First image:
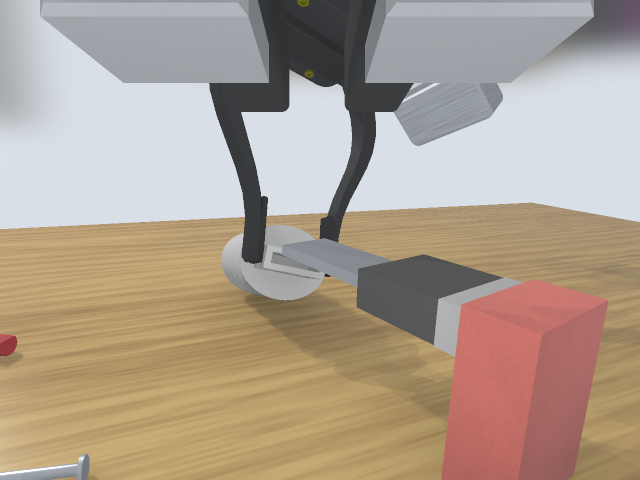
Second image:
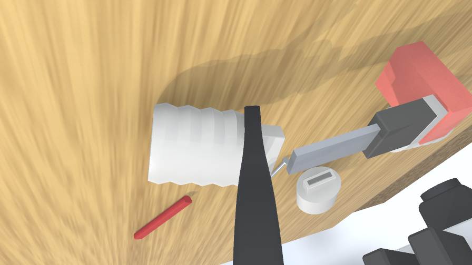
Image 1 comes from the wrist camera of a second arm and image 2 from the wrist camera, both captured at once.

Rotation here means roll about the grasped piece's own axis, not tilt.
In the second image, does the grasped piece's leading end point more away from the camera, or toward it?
Away
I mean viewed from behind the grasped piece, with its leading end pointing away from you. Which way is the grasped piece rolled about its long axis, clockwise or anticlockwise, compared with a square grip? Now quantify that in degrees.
Anticlockwise, 2 degrees
